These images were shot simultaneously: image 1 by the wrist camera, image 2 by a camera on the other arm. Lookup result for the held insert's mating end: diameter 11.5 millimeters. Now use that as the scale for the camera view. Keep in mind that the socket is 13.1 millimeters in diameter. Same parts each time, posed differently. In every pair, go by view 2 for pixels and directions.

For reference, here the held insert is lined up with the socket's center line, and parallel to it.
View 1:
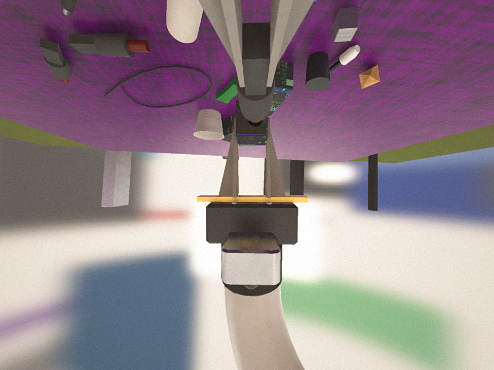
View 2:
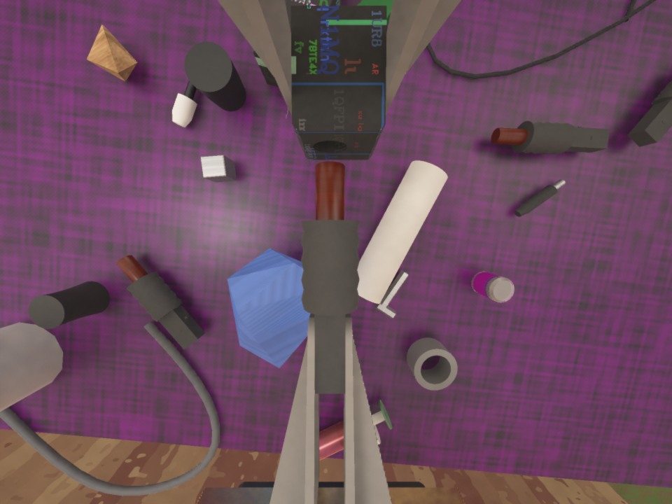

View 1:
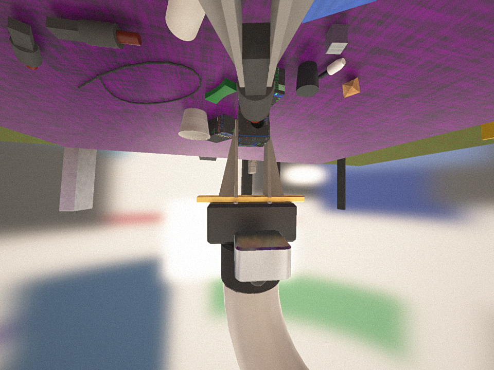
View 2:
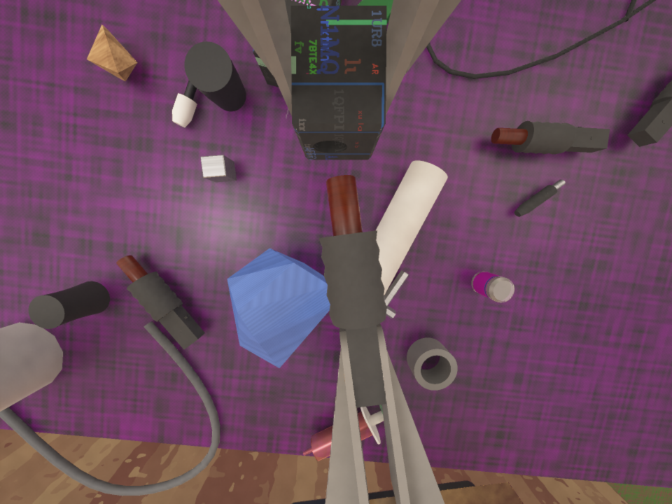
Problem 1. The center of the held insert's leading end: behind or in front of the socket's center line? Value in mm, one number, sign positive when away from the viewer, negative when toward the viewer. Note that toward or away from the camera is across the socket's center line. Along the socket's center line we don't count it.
0.0
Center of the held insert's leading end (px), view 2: (340, 179)
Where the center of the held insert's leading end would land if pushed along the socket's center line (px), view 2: (340, 147)
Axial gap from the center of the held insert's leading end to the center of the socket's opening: 12.0 mm
